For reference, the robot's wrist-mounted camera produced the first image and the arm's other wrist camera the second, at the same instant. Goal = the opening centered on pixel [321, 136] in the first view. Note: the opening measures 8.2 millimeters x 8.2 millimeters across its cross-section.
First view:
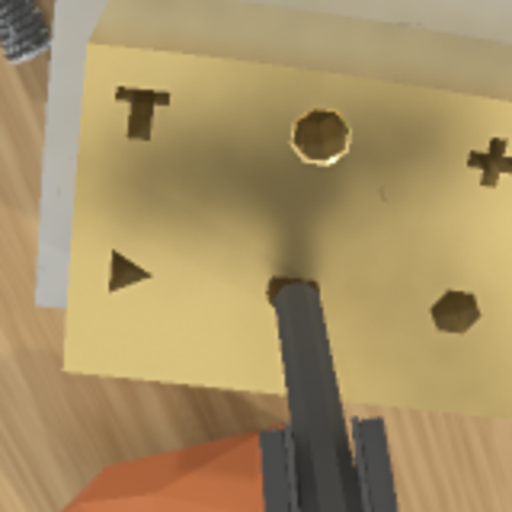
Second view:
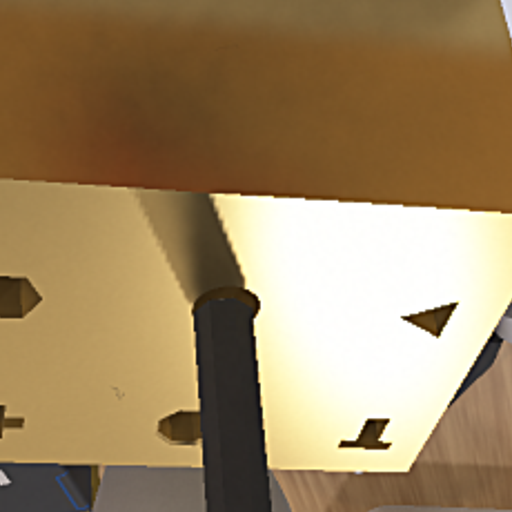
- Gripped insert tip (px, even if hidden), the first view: x=297, y=301
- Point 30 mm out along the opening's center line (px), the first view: x=337, y=214
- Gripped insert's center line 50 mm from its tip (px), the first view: x=330, y=499
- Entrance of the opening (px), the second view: x=187, y=428
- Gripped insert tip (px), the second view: x=223, y=315
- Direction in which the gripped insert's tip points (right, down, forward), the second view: [-0.05, -0.86, 0.50]
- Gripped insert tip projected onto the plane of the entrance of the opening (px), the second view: x=222, y=304
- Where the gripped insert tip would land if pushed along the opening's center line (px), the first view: x=296, y=296
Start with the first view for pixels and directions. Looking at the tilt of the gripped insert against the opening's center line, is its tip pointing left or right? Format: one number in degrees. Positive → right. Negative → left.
-2
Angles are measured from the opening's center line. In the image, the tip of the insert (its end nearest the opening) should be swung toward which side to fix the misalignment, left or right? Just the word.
right
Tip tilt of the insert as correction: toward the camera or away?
As correction, the tip should be tilted 2° away from the camera.
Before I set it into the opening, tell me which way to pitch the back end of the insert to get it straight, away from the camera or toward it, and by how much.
Toward the camera by 2°
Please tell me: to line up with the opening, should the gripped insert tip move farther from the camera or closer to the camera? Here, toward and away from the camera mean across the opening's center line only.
Closer
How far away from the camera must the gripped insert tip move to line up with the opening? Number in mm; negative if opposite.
-27
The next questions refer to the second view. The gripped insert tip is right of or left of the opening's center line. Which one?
Right
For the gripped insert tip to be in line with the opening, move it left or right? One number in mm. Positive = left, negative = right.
6
